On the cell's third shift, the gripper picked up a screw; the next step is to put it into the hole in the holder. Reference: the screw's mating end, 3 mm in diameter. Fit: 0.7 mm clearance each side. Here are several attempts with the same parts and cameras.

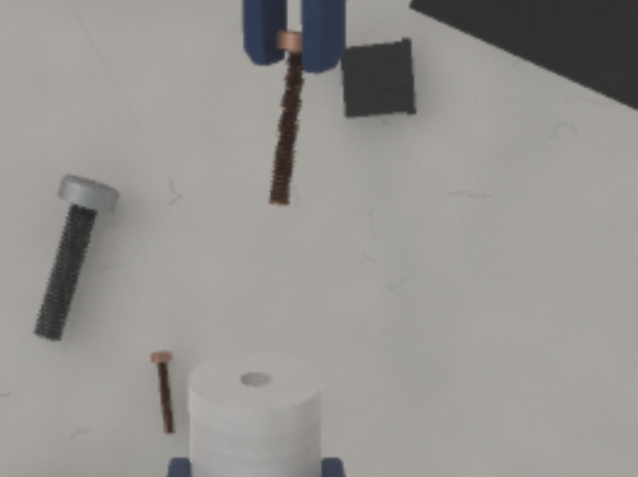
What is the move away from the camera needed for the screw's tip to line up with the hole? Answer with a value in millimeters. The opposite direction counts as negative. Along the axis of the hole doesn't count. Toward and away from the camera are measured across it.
-4

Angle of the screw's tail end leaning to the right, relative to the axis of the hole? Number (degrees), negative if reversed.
7

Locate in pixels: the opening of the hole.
(256, 379)

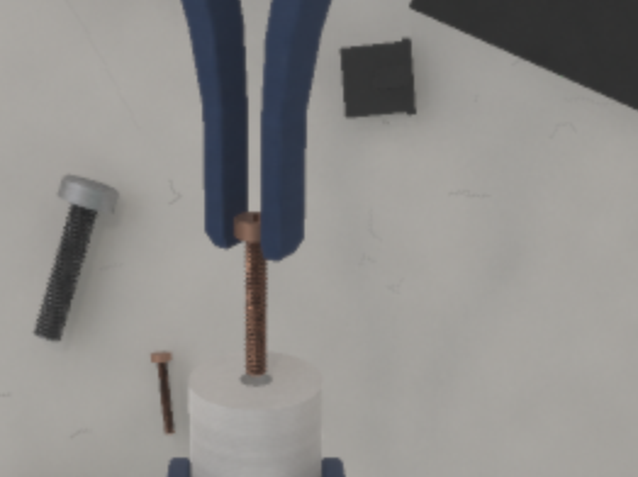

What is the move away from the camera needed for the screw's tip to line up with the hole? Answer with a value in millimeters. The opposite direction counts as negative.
0

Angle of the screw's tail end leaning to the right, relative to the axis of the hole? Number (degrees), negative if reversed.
0

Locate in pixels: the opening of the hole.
(256, 379)

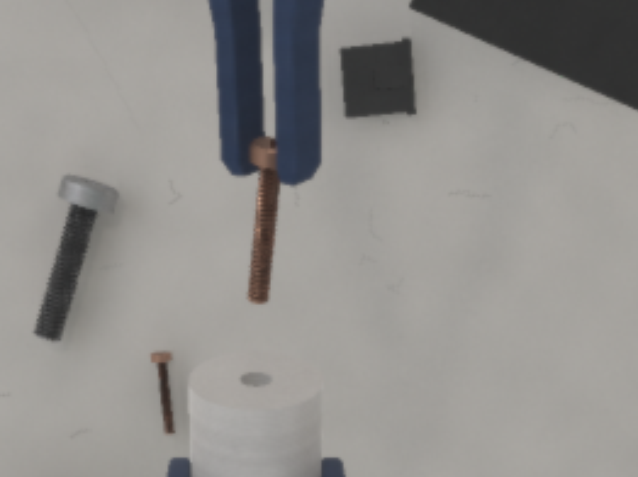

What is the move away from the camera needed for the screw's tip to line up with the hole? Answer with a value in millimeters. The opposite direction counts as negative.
-3

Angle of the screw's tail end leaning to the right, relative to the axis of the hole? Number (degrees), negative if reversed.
5

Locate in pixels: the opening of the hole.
(256, 379)

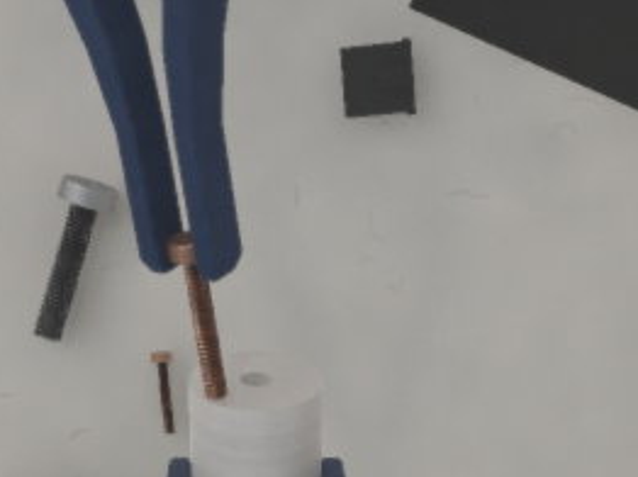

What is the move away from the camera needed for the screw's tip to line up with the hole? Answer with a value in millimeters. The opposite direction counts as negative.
8

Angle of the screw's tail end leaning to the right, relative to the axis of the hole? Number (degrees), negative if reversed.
-8

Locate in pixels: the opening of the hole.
(256, 379)

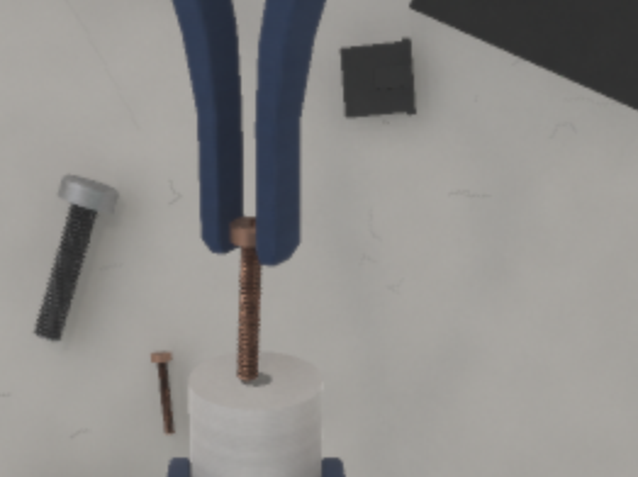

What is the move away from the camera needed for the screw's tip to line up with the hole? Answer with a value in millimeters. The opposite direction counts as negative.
0

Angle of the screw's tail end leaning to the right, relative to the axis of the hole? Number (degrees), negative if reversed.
2

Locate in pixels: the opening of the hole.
(256, 379)

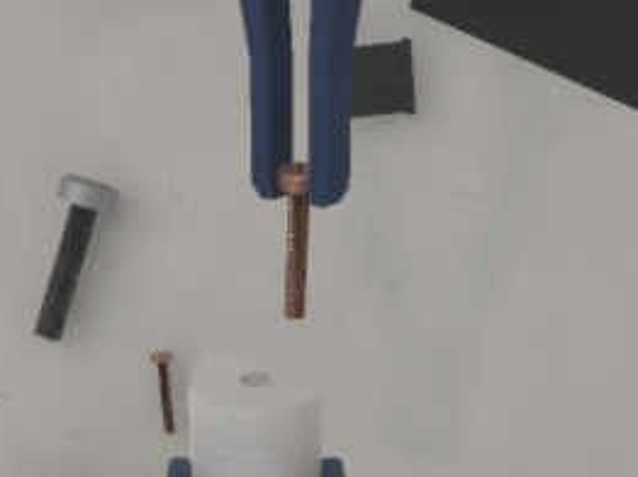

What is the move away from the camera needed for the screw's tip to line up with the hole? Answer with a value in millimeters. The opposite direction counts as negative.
-8

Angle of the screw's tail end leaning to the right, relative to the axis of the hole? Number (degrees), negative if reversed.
1

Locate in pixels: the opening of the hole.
(256, 379)
